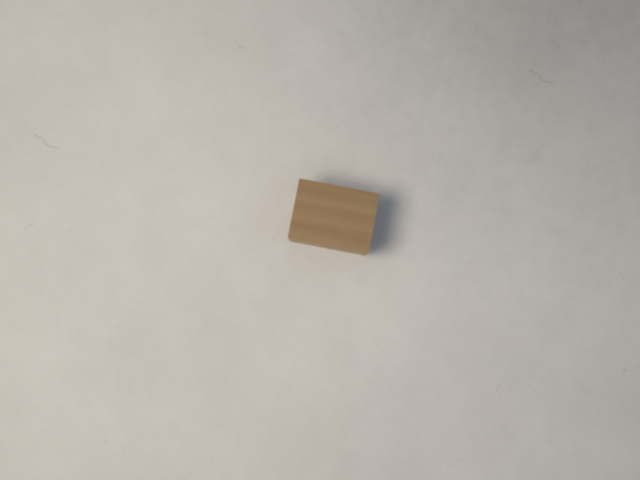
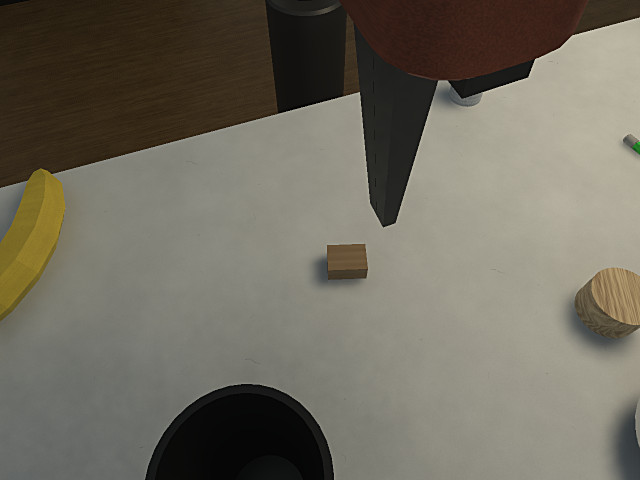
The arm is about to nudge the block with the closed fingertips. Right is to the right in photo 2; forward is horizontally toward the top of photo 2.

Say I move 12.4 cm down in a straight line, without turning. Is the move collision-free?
No
